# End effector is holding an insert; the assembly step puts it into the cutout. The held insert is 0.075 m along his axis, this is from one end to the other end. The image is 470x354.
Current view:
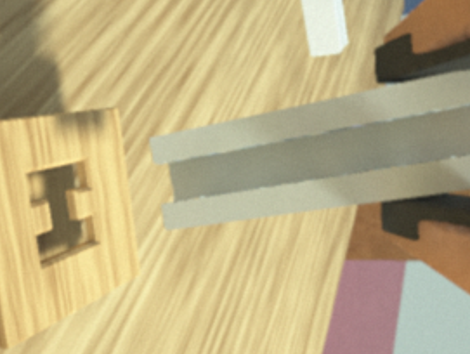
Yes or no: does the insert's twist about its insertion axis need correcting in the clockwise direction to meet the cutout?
No

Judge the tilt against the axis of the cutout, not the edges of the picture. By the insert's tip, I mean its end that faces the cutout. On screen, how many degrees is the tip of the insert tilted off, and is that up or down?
6.5°, down

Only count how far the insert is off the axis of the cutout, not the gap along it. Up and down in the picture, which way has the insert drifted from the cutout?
Up

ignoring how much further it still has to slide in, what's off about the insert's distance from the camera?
it's too far
